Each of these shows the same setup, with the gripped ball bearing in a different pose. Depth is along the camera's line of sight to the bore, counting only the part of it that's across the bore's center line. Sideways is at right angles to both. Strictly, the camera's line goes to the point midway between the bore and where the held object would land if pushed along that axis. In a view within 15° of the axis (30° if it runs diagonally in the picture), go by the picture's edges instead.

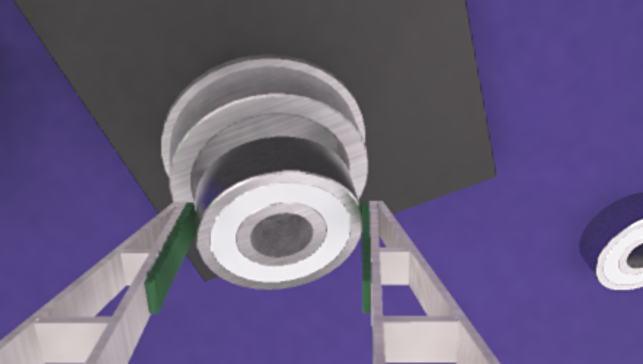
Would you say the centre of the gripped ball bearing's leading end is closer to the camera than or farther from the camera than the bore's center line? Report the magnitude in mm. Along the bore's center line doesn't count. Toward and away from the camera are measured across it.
0.0 mm
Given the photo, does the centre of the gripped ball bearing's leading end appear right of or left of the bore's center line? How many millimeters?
right, 0.1 mm
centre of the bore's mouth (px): [272, 180]
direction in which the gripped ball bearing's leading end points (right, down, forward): [-0.21, -0.63, 0.74]

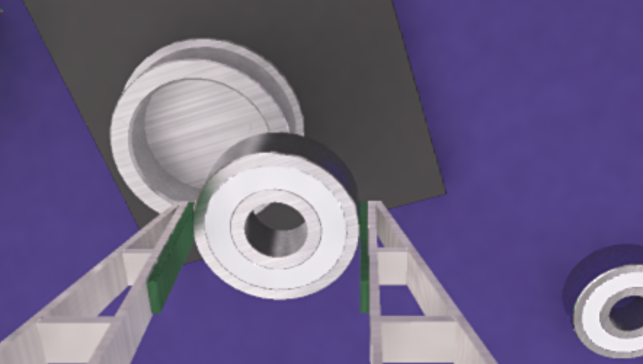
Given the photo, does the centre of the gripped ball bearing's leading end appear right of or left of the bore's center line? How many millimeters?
right, 23.8 mm
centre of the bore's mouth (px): [201, 148]
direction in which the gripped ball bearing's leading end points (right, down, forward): [0.00, -0.40, 0.92]

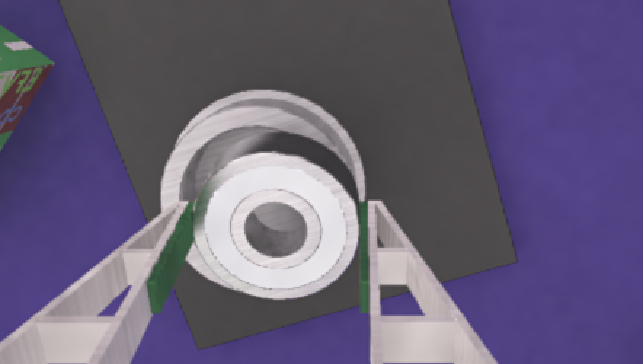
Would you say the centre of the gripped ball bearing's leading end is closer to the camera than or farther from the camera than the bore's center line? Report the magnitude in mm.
closer, 4.0 mm
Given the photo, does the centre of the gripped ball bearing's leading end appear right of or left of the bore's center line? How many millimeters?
right, 5.3 mm
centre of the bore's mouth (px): [258, 203]
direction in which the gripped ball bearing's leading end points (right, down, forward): [0.00, -0.40, 0.92]

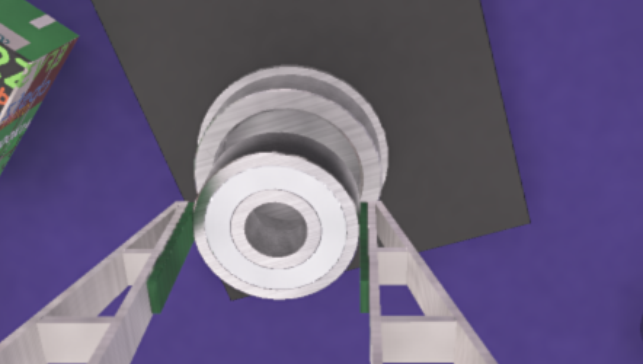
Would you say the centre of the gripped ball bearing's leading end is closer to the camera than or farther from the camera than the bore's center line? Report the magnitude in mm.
0.0 mm
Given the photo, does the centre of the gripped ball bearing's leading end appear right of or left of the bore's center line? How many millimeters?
0.0 mm
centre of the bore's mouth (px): [288, 179]
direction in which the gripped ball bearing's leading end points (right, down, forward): [0.00, -0.40, 0.92]

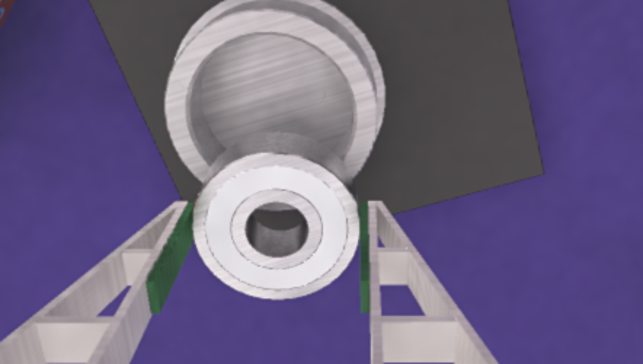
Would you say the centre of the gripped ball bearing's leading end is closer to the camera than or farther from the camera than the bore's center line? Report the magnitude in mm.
farther, 20.0 mm
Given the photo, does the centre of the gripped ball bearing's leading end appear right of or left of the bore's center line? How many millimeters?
right, 7.7 mm
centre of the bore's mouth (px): [271, 117]
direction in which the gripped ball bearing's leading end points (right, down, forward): [-0.05, -0.40, 0.92]

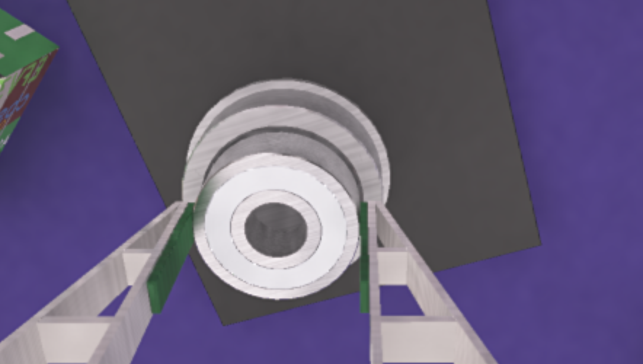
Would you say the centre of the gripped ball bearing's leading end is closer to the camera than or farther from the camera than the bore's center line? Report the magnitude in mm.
closer, 0.1 mm
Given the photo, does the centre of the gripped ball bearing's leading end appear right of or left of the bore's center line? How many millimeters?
0.0 mm
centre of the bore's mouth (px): [282, 201]
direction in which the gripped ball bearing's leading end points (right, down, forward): [0.00, -0.41, 0.91]

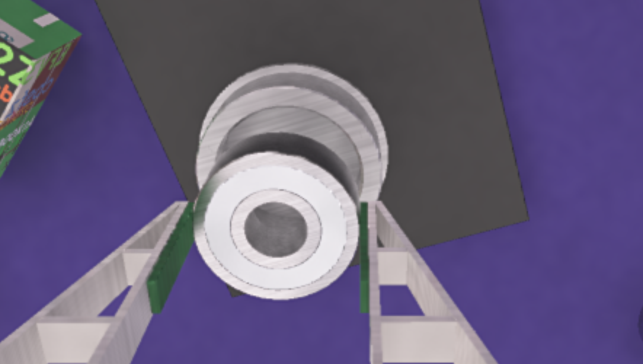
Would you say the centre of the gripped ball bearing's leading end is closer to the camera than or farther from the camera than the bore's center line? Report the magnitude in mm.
farther, 0.1 mm
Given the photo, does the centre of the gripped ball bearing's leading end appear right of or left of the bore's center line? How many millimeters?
0.0 mm
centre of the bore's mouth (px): [288, 176]
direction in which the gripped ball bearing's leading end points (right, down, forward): [0.00, -0.40, 0.92]

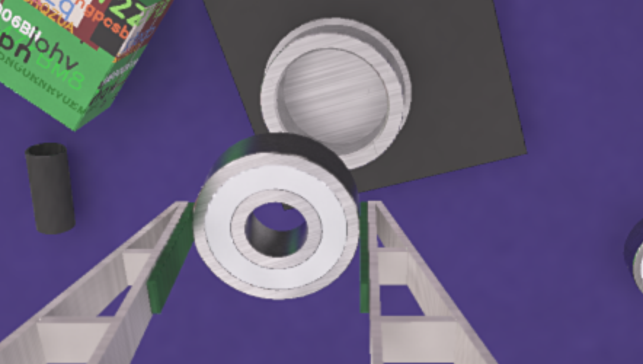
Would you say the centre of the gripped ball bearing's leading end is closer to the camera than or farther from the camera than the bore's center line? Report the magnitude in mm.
farther, 2.9 mm
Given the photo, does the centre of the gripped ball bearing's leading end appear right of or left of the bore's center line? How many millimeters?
left, 1.7 mm
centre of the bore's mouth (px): [331, 105]
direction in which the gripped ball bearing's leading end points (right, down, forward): [-0.02, -0.40, 0.92]
